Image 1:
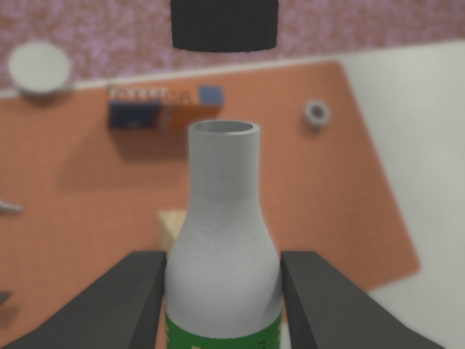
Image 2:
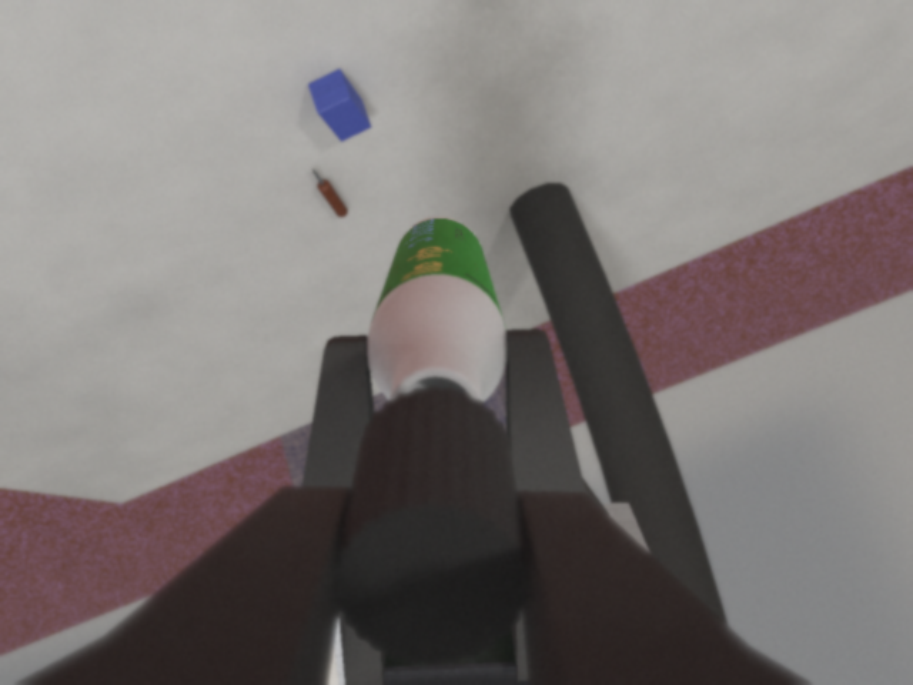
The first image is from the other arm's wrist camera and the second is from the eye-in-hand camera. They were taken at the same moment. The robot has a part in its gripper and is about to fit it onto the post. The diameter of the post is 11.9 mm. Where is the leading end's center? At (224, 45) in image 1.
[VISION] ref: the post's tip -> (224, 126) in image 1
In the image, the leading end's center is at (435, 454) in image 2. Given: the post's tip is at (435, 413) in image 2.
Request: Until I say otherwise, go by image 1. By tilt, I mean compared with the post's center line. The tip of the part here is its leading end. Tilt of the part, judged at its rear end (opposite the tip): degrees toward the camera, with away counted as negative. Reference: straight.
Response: 6°
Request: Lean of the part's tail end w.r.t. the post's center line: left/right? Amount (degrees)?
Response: 0°
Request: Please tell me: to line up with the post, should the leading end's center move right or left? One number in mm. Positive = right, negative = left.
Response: 0.0
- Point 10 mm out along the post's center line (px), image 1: (224, 64)
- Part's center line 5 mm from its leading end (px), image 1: (224, 11)
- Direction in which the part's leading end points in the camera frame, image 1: [0.00, 0.91, 0.42]
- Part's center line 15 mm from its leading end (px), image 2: (433, 535)
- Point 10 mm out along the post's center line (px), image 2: (435, 444)
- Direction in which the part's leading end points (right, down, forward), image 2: [-0.01, -0.37, 0.93]
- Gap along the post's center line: 12.9 mm
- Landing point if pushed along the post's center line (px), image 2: (436, 413)
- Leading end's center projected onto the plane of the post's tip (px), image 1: (224, 126)
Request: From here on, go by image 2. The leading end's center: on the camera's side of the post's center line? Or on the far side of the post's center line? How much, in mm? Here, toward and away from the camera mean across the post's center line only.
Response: 0.0 mm
